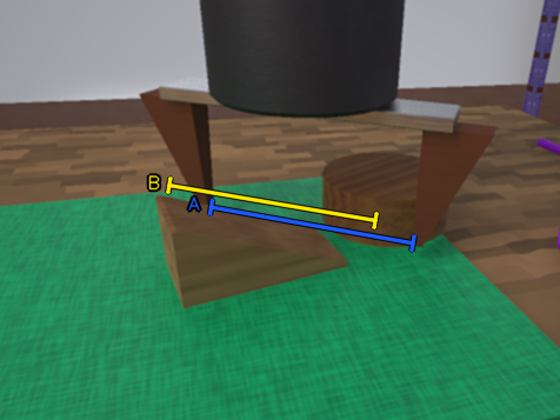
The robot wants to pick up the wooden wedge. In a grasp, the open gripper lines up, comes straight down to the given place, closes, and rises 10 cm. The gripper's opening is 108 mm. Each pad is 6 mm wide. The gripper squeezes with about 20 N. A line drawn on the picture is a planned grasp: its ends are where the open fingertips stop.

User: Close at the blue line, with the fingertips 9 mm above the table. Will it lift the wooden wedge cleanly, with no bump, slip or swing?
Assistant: No.
